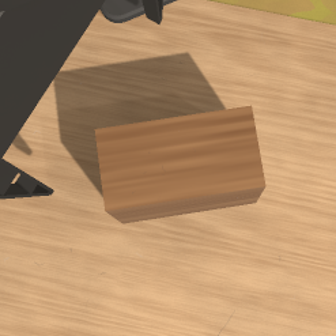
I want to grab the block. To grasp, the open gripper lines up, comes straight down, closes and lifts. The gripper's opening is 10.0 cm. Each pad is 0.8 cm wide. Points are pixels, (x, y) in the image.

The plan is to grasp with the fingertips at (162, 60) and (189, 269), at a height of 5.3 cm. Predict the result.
It's held firmly, and lifts cleanly.
